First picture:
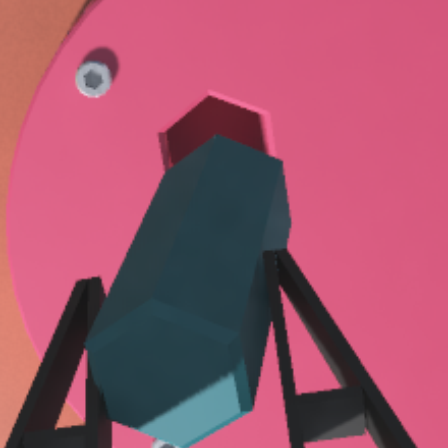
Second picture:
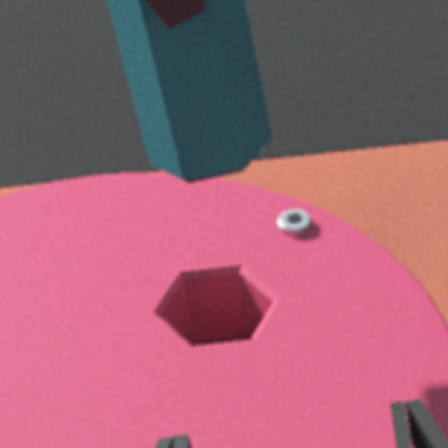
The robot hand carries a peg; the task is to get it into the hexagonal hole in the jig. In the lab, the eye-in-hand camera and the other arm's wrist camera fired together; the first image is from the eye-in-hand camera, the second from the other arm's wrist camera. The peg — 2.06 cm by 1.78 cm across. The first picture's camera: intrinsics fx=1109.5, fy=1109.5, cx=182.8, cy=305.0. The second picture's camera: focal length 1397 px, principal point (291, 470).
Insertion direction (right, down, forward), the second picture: [0.03, 0.64, 0.77]
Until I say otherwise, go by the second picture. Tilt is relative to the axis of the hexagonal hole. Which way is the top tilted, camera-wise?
Away from the camera.
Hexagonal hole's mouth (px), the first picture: (218, 153)
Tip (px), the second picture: (212, 157)
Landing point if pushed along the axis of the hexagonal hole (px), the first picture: (217, 145)
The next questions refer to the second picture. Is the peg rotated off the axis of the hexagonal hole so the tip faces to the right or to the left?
Right
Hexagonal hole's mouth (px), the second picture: (216, 304)
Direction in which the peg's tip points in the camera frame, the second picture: [0.18, 0.77, 0.61]
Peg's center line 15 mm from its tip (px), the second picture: (192, 71)
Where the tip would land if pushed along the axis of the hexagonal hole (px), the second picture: (225, 304)
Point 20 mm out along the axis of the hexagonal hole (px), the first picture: (225, 182)
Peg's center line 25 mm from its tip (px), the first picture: (203, 273)
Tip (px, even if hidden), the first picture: (229, 194)
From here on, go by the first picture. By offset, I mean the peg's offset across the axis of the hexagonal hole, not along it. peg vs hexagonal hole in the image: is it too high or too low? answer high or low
high
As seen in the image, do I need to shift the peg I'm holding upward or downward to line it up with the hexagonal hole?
downward
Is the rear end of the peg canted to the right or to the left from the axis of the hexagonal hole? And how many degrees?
11.3° left
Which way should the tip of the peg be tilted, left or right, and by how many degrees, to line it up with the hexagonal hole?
Left, 11.3 degrees
